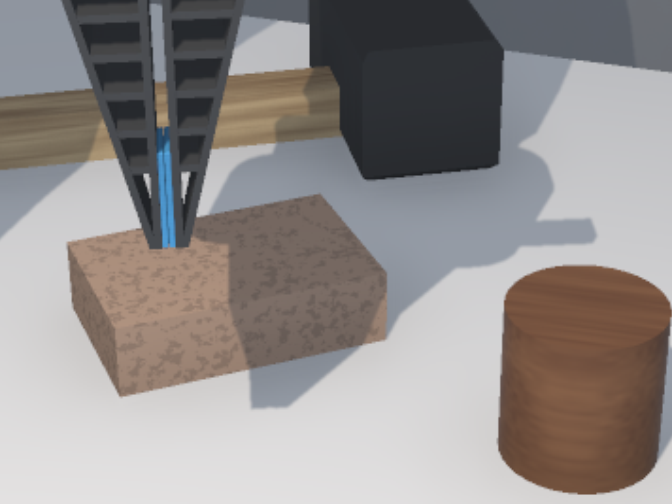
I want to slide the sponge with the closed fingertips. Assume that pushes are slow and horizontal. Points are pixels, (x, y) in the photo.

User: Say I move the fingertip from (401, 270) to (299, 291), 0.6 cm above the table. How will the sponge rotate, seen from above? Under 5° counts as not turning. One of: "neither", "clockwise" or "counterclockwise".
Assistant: neither
